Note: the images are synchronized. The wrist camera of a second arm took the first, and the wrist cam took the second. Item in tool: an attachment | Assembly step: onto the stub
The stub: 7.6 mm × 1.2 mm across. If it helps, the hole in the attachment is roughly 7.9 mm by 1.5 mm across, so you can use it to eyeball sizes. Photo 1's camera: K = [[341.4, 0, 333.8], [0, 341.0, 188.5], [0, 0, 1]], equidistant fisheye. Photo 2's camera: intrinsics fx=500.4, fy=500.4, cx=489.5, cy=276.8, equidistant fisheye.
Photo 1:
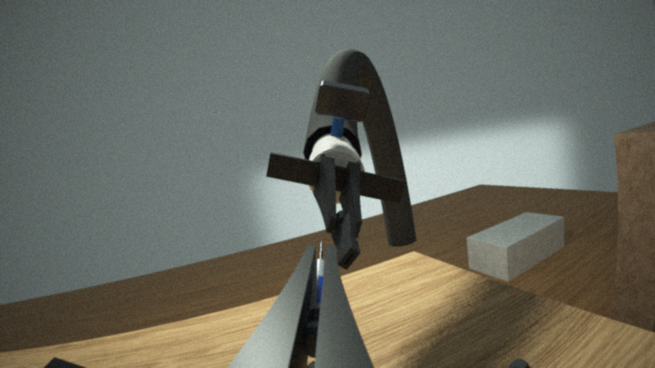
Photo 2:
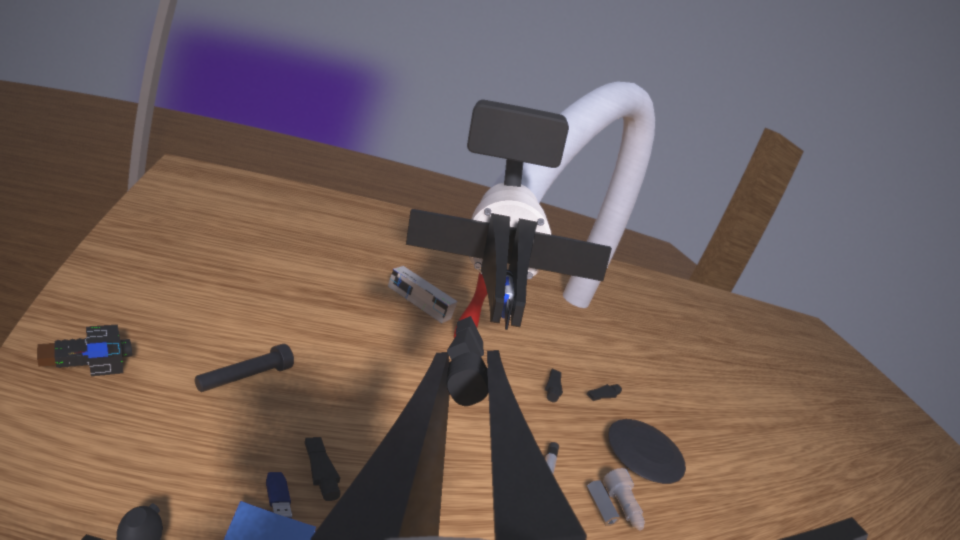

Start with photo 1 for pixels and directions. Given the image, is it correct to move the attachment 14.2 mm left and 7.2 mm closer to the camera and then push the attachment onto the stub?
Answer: Not yet. Swing the attachment's tail end 2° right, pivoting on its leading end. Turn it 35° clockwise, as seen from its tail end. Then make that move, and guide it straight on.

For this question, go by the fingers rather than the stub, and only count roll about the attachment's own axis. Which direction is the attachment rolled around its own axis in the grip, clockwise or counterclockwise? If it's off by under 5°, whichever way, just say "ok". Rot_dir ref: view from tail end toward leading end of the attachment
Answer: counterclockwise
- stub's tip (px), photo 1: [321, 247]
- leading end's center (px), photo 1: [348, 259]
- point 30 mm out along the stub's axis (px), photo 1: [323, 224]
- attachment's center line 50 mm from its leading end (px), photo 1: [343, 221]
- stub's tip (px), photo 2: [507, 321]
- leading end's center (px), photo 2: [470, 332]
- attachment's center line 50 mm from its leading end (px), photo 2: [467, 382]
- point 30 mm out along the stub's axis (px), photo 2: [509, 347]
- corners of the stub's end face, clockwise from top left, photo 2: [508, 312], [511, 313], [507, 330], [504, 329]
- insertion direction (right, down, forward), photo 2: [0.02, -0.22, 0.97]
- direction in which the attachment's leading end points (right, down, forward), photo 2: [-0.02, -0.21, 0.98]
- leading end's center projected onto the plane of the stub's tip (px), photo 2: [470, 331]
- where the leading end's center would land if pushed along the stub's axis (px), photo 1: [348, 259]

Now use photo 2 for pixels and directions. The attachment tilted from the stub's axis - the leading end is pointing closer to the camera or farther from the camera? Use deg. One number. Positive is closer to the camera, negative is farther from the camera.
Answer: -1

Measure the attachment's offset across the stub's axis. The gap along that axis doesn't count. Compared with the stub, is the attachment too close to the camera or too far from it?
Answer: Too far

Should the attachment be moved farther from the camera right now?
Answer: No
